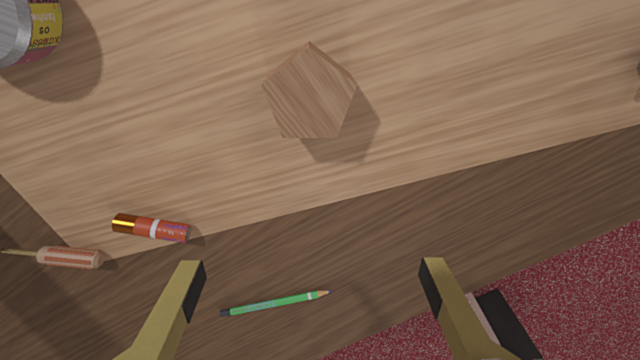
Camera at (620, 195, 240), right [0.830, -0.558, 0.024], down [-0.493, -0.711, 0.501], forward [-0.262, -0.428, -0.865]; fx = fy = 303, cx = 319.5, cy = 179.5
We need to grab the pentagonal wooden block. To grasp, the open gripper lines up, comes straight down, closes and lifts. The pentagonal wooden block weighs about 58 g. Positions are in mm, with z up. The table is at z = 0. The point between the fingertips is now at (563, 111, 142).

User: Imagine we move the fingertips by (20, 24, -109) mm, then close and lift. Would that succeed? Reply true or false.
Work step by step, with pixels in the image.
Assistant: Open fingertips: (247, 120) and (383, 120)
Their height above the table: 33 mm
Way in: clear.
The fingers overlap it by 5 mm from their tips.
Width at the pads: 48 mm
Once gripped, the pads press on it about 20° from head-on.
Weight: about 58 g
Center of mass: (309, 93), 15 mm horizontally from the middle of where it's gripped
The pads can hold that.
Answer: true
